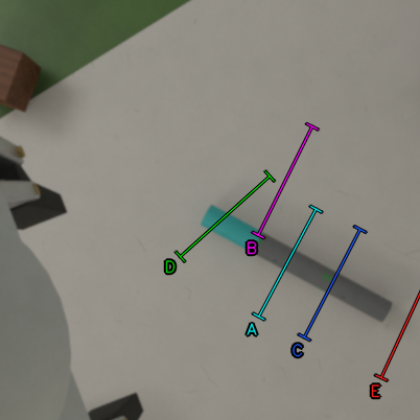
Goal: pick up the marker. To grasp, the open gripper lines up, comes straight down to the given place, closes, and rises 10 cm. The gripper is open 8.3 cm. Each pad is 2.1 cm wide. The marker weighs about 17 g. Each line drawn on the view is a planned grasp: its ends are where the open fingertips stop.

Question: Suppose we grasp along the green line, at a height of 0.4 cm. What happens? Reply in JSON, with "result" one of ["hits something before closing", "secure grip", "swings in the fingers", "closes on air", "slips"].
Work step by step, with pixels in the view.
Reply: Open fingertips: (180, 256) and (269, 176)
Way in: clear.
The fingers overlap it by 1.3 cm from their tips.
Width at the pads: 2.1 cm
Once gripped, the pads press on it head-on.
Weight: about 17 g
Center of mass: (295, 263), 6.1 cm horizontally from the middle of where it's gripped
The pads can hold that.
Answer: {"result": "secure grip"}
